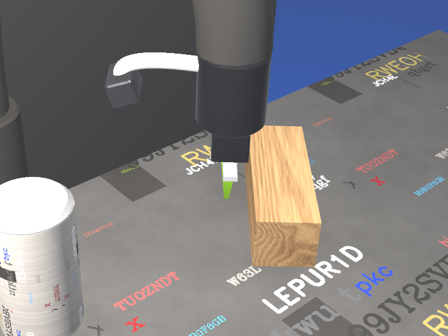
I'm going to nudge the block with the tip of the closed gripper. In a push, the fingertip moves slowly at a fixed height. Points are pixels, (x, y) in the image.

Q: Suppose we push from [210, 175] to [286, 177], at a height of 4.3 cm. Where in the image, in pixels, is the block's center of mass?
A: [278, 191]

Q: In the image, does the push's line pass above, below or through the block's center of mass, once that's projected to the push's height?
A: Through it

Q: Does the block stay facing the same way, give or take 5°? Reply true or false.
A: true
